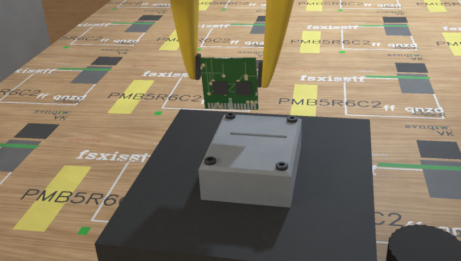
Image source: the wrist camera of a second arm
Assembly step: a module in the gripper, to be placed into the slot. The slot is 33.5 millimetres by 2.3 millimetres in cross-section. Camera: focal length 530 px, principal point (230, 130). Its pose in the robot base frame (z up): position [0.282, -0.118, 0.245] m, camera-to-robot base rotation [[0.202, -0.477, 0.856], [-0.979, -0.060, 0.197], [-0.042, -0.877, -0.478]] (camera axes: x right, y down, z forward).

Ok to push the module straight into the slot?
Not yet. Shift the module 15.2 mm right and 10.4 mm closer to the camera. Then slide it straight in.
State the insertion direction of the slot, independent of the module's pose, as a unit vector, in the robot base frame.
[0.00, 0.00, -1.00]
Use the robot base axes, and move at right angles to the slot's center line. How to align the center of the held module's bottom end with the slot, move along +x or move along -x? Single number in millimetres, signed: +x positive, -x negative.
-7.2
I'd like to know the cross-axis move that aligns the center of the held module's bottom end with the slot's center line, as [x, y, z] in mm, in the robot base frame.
[-7.2, -17.0, 0.0]
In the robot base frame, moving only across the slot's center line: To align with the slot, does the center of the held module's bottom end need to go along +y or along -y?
-y
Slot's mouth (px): (258, 135)
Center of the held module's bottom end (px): (231, 108)
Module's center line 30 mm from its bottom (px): (227, 61)
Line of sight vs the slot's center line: 60.8 degrees
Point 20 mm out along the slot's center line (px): (257, 104)
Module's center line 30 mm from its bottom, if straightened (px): (229, 61)
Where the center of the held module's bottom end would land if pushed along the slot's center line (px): (232, 127)
